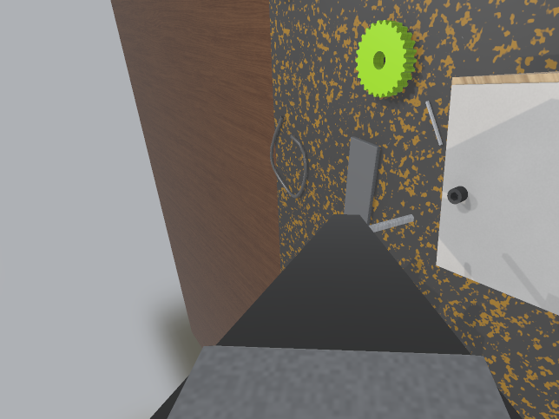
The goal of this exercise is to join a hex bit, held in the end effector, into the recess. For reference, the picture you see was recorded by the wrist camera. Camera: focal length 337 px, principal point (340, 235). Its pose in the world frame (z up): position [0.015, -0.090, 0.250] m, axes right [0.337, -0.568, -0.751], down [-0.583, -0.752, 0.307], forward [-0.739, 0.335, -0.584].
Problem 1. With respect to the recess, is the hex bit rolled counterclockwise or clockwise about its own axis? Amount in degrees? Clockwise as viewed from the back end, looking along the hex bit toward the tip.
Unclear from this view: probably between 24 deg clockwise and 10 deg counterclockwise. A closer look or another angle would help.
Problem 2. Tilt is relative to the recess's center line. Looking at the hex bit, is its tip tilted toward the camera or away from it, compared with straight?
toward
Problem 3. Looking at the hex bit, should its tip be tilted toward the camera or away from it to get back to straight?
away
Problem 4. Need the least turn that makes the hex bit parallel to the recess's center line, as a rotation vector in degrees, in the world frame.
[11, 8, 0]
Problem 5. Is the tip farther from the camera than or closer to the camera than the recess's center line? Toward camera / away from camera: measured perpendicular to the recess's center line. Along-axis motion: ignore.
farther
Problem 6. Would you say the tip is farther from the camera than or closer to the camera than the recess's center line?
farther
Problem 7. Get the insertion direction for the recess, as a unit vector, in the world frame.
[0.00, 0.00, -1.00]
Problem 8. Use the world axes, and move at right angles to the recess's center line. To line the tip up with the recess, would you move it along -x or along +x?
+x
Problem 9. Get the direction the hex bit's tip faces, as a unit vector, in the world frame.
[0.13, -0.18, -0.97]
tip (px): (411, 217)
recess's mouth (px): (454, 196)
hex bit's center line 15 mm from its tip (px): (379, 226)
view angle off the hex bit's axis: 53 deg
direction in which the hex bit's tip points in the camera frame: [0.88, -0.24, 0.41]
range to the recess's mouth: 14.8 cm
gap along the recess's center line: 22.5 mm
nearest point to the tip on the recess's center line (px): (421, 210)
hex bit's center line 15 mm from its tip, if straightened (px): (385, 229)
